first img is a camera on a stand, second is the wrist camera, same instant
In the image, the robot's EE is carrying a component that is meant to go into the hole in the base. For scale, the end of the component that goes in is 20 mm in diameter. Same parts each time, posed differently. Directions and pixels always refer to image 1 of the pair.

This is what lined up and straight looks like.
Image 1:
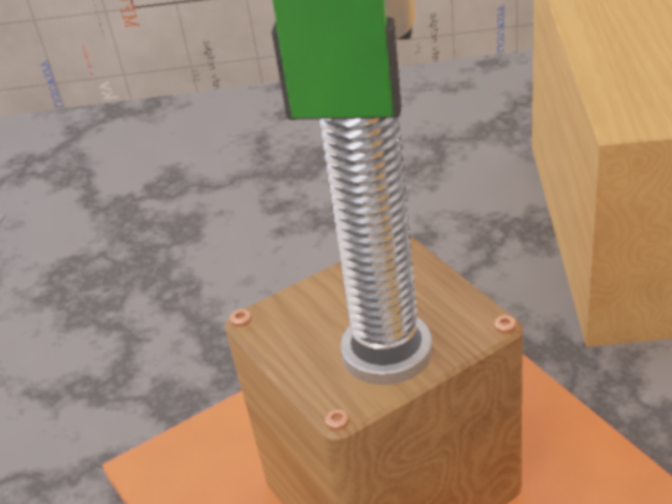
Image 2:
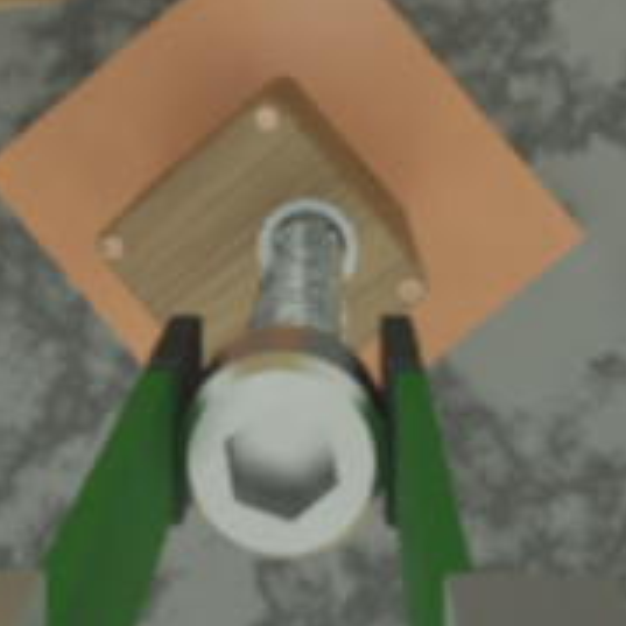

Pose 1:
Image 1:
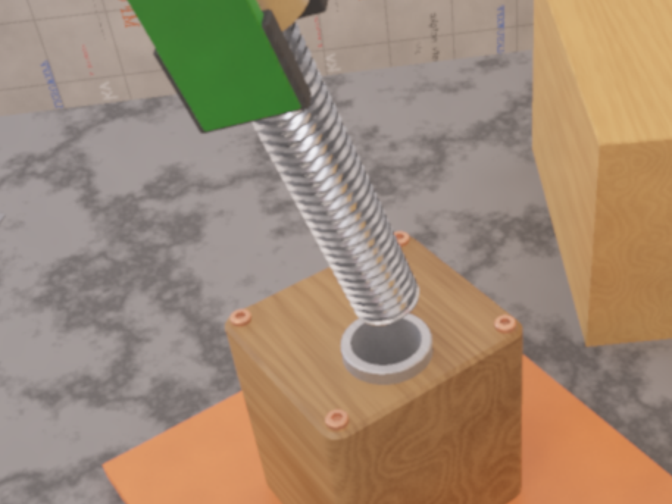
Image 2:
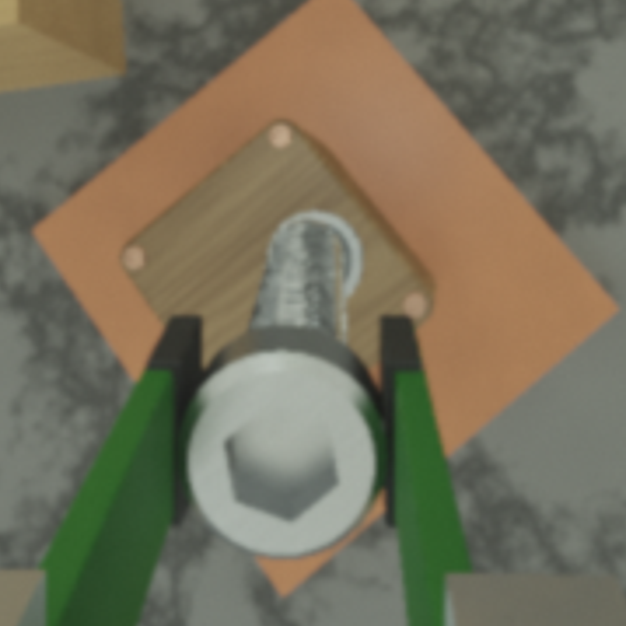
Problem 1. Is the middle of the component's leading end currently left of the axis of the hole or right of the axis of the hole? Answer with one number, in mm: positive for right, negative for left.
2
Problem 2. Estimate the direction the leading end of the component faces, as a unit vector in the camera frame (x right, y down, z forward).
[0.29, 0.62, 0.73]
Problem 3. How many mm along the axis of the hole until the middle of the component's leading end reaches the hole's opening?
16 mm

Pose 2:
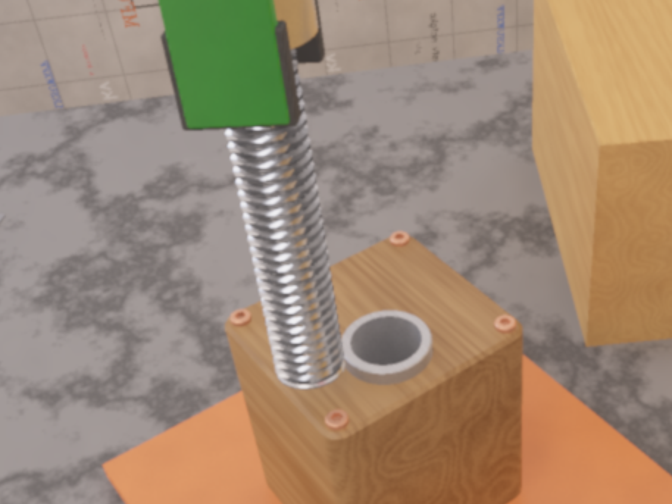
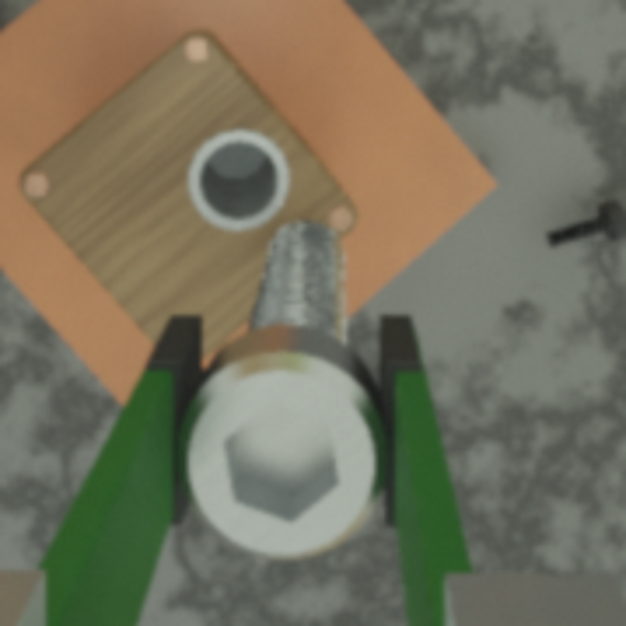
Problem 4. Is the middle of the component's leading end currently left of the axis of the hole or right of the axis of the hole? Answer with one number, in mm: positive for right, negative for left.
-22
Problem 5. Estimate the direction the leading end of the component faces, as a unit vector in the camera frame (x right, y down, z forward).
[0.07, 0.80, 0.59]
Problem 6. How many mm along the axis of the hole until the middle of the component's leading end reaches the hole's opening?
6 mm

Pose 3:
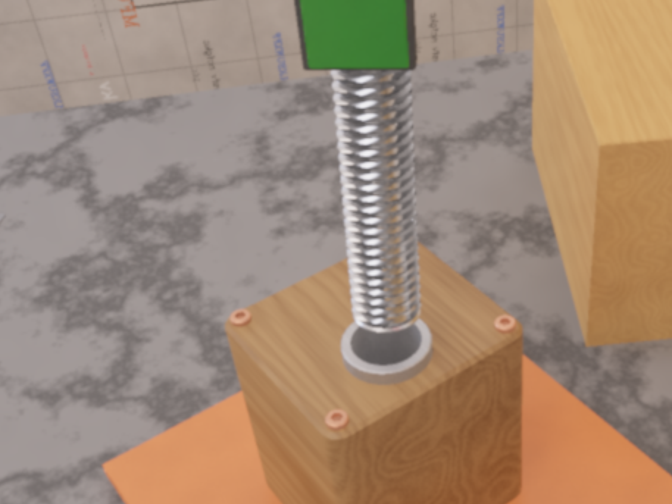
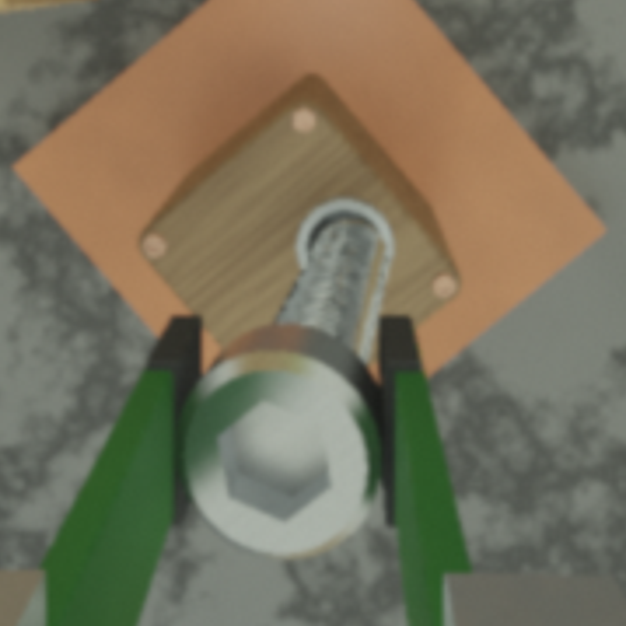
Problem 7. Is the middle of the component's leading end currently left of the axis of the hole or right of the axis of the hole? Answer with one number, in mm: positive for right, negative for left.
1
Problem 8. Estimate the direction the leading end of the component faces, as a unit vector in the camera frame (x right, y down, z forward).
[0.02, 0.80, 0.60]
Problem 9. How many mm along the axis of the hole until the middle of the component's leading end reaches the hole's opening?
12 mm

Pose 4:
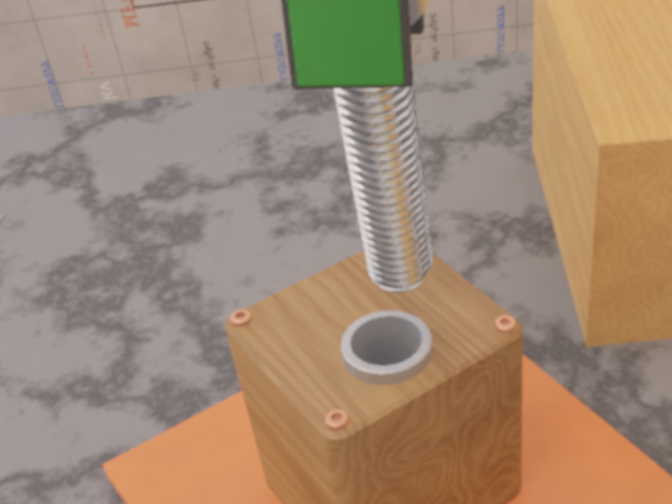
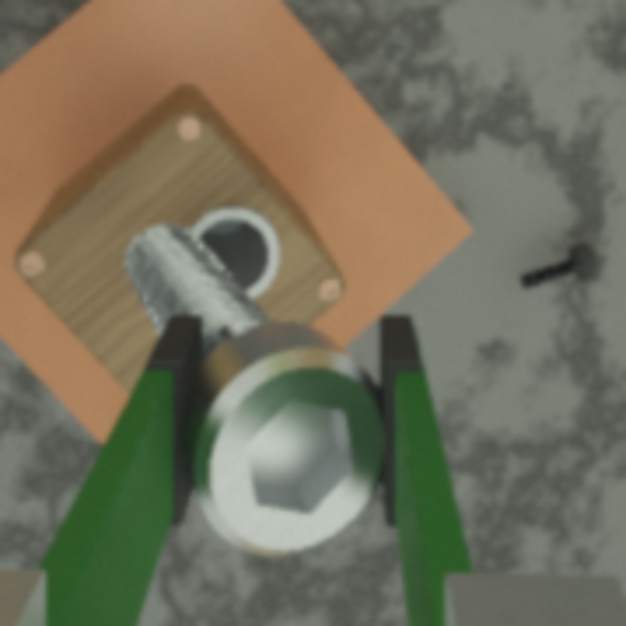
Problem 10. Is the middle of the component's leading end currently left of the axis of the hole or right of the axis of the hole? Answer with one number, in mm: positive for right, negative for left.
7
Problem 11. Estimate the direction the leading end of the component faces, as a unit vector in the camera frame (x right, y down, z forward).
[0.06, 0.57, 0.82]
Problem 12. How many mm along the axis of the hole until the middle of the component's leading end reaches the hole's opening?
12 mm

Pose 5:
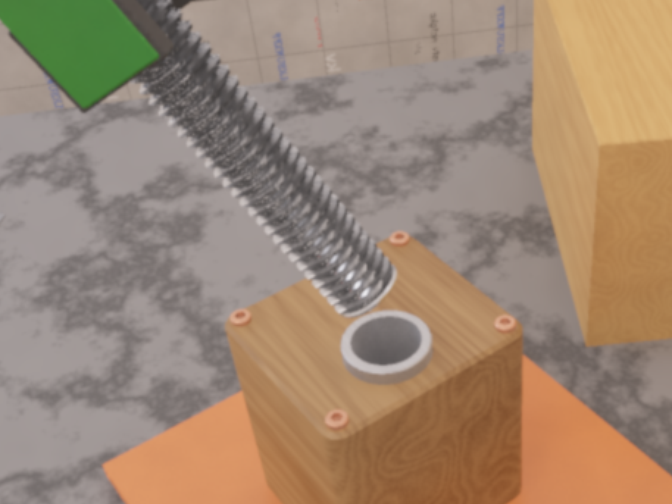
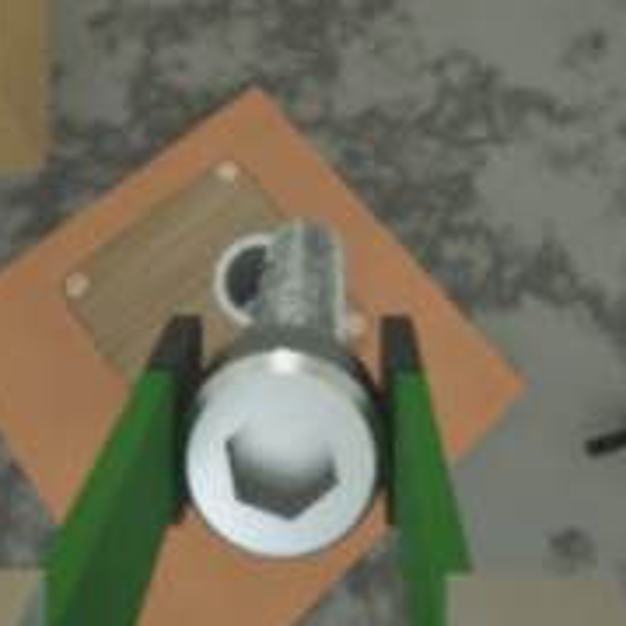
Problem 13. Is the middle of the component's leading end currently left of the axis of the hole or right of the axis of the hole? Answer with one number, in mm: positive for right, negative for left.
-3
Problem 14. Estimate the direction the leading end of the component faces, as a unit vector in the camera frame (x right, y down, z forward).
[0.56, 0.66, 0.51]
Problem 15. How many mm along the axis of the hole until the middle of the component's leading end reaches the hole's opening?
30 mm
